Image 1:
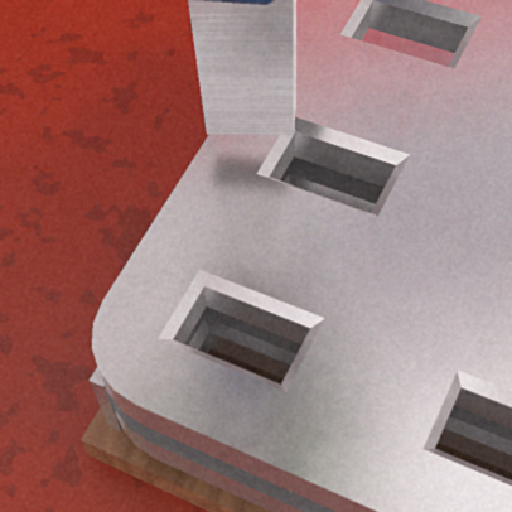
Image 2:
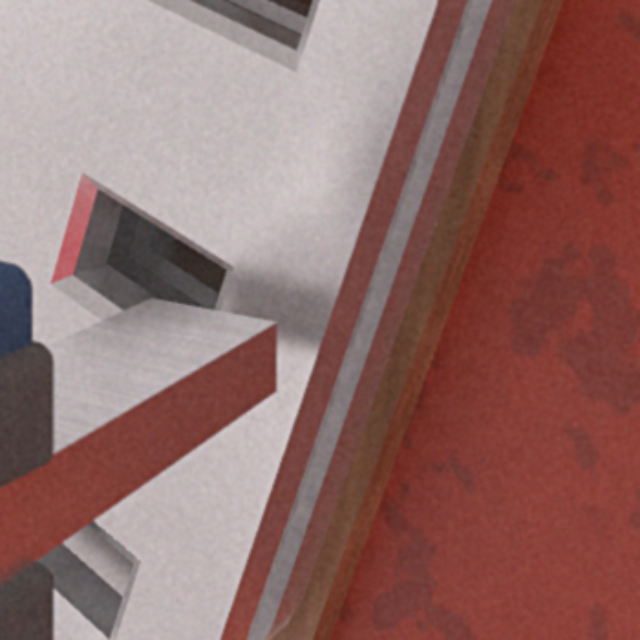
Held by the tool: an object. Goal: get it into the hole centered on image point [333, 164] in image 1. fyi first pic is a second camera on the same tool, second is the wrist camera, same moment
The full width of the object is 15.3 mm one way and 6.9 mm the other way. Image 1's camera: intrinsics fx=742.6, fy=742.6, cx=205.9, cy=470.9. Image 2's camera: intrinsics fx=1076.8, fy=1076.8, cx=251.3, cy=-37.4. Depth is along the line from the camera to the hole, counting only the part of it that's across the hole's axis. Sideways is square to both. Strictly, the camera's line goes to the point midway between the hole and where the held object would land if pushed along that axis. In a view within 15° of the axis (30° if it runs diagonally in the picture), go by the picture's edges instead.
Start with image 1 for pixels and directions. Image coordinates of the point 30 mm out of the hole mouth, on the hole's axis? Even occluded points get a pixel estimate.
x=353, y=10
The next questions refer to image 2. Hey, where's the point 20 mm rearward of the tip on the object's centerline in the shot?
x=89, y=412
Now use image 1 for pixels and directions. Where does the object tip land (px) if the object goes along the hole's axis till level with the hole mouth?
x=251, y=147
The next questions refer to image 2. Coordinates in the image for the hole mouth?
x=137, y=276
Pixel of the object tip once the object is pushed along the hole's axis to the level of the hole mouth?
x=246, y=325
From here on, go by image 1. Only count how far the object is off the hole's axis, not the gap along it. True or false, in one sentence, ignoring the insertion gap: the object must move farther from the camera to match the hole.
False, it must not move farther from the camera.
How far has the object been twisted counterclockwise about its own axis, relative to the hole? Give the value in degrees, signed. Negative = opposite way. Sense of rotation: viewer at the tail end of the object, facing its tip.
20
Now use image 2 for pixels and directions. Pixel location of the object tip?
x=211, y=343
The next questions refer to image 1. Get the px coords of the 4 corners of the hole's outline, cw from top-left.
x=296, y=124, x=397, y=158, x=372, y=206, x=269, y=170
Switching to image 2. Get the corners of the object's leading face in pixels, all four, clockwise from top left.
x=151, y=298, x=276, y=322, x=276, y=391, x=151, y=363
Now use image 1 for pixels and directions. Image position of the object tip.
x=251, y=119
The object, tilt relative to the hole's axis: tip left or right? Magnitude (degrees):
Right, 3°
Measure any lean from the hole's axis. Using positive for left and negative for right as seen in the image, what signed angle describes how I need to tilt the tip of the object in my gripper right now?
3°
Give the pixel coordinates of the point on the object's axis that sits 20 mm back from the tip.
x=244, y=14
